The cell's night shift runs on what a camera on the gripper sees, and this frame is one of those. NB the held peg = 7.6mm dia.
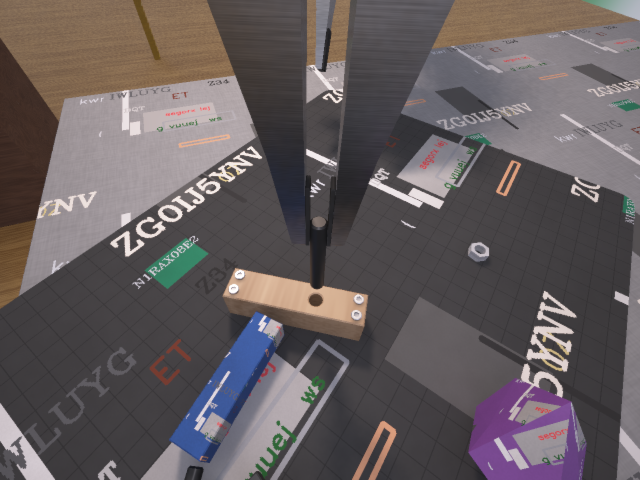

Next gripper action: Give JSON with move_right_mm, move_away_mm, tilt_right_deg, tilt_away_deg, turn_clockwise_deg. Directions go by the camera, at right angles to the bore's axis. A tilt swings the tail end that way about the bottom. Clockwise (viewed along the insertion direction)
{"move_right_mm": -0.2, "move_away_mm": 0.1, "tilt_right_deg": 0, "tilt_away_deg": 0, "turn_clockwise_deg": 0}
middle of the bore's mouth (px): (315,299)
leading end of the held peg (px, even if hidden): (316,284)
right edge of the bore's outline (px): (322,299)
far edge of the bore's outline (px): (316,293)
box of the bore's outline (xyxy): [308, 293, 322, 305]
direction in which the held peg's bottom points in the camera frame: [-0.02, 0.62, 0.79]
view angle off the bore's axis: 27°
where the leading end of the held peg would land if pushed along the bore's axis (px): (316,299)
